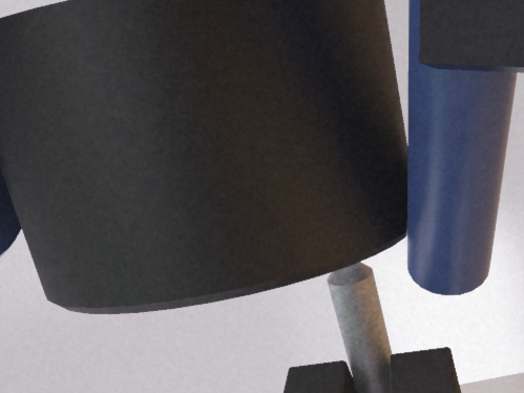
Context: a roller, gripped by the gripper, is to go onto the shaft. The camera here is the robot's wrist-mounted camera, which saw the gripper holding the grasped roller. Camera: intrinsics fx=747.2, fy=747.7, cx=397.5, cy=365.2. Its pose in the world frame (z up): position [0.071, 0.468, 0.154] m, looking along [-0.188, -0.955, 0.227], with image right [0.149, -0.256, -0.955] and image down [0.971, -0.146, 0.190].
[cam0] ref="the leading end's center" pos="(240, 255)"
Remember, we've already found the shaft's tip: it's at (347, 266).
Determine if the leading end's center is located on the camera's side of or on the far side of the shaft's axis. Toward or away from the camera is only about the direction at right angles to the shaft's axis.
camera's side

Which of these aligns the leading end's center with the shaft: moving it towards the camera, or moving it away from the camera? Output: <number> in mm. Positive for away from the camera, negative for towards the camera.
1

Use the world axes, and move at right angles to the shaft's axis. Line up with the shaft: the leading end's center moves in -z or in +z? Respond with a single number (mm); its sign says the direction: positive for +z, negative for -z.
-8

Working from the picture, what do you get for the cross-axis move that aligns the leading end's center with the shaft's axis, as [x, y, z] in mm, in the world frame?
[-2.2, -3.7, -8.5]

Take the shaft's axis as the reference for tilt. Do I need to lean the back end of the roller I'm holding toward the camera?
Yes.

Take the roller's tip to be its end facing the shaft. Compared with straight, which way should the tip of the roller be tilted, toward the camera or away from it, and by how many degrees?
Away from the camera, 9°

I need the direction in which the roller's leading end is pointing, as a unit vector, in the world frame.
[0.85, -0.52, 0.10]
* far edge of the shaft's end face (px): (345, 261)
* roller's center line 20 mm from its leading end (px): (181, 19)
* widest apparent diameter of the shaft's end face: 28 px
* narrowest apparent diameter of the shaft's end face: 11 px
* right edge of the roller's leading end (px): (416, 219)
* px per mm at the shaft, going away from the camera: 3.9
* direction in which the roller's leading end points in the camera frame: [0.17, 0.92, 0.36]
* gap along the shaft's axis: 4 mm
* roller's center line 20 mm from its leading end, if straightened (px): (163, 21)
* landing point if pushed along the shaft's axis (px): (253, 297)
